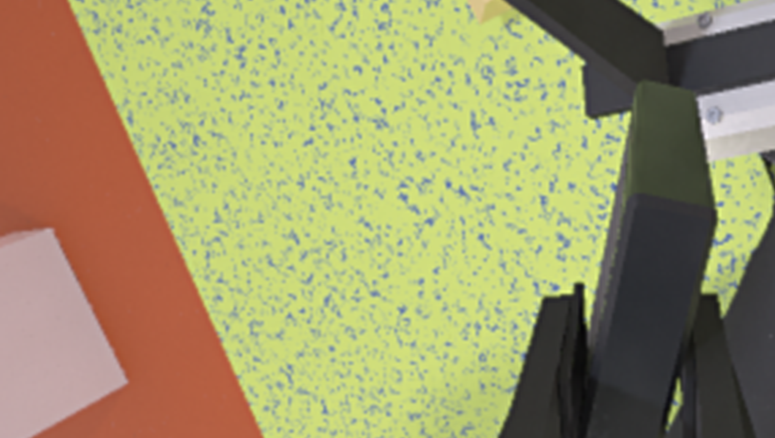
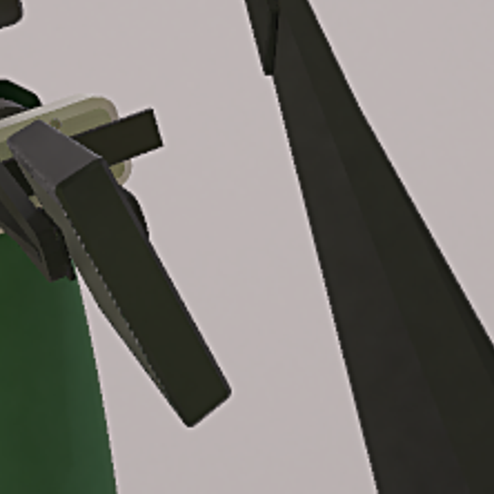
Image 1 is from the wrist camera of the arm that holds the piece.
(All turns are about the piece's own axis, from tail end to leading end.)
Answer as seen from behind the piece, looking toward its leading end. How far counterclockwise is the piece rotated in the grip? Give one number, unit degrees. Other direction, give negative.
-13
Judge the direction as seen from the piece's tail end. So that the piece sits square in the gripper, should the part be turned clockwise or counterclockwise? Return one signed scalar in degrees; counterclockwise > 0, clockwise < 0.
13
